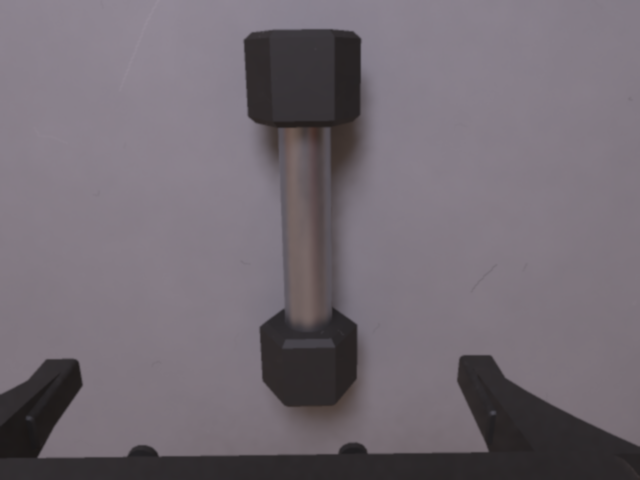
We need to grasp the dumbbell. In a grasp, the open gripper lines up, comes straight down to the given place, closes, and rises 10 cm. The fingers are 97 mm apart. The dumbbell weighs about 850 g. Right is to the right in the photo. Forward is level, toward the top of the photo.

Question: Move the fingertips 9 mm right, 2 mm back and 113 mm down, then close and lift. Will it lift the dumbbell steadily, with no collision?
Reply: No.

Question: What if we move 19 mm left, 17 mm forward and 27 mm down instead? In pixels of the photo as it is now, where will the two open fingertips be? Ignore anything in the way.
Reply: (44, 271) and (374, 269)

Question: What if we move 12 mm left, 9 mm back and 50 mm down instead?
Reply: (109, 314) and (383, 312)

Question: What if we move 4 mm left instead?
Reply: (64, 372) and (441, 369)
